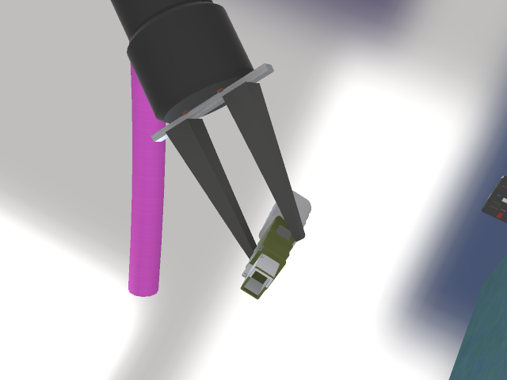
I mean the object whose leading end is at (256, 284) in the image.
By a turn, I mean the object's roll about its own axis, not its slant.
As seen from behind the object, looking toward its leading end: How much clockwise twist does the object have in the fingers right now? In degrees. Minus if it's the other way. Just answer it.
26
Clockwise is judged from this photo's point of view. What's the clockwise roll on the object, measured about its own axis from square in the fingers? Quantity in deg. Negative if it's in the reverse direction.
-26
